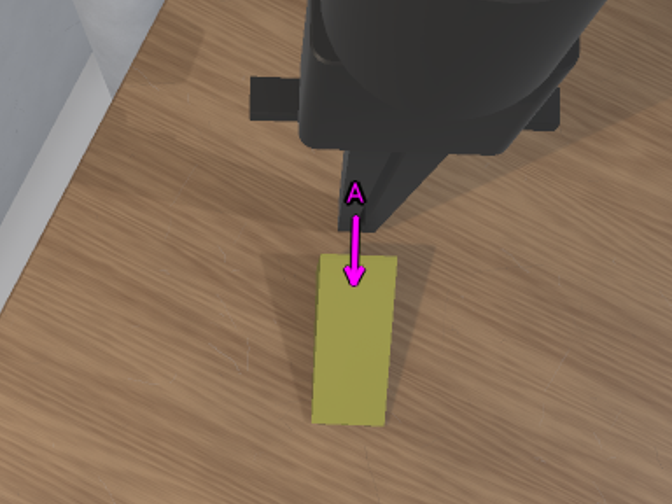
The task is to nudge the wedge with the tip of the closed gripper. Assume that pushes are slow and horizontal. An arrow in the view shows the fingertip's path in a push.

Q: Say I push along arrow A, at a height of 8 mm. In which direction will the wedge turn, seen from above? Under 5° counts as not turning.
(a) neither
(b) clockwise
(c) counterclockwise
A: a
